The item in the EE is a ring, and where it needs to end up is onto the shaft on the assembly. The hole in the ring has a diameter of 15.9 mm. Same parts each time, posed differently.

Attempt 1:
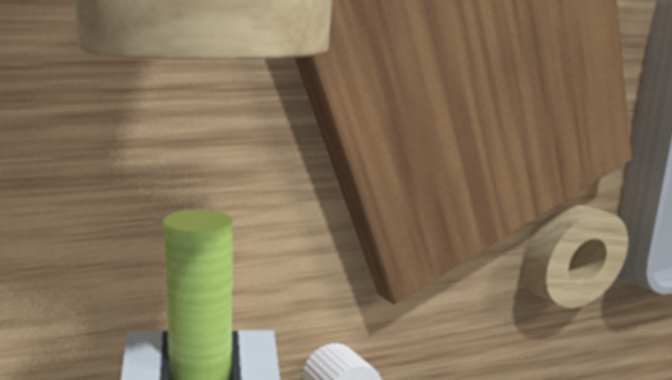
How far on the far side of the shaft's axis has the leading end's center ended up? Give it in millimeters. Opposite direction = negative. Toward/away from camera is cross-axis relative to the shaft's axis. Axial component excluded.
-5.6
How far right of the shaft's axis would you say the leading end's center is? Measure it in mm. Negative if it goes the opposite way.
1.1
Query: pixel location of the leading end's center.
(203, 48)
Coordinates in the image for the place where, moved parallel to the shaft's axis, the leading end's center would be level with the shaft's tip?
(205, 231)

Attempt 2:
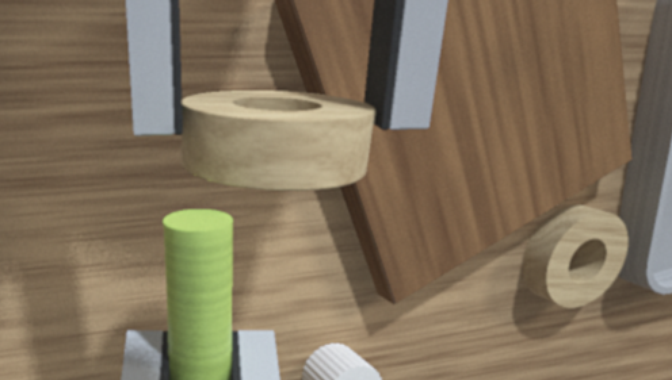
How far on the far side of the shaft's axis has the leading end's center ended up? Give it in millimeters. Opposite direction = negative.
18.0
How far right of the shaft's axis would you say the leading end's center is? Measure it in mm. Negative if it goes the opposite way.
12.8
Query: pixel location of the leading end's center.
(272, 165)
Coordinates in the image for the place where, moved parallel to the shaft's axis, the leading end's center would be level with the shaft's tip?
(271, 189)

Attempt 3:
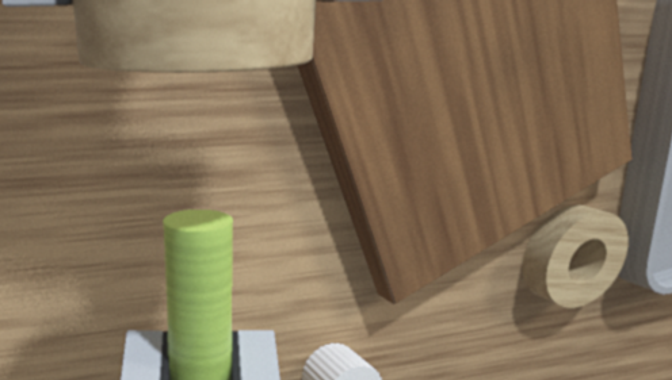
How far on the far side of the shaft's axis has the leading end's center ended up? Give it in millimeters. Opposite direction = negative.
0.0
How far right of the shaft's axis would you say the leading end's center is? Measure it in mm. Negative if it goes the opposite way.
0.0
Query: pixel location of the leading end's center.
(195, 59)
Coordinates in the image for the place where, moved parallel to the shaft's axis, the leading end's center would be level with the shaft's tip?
(198, 219)
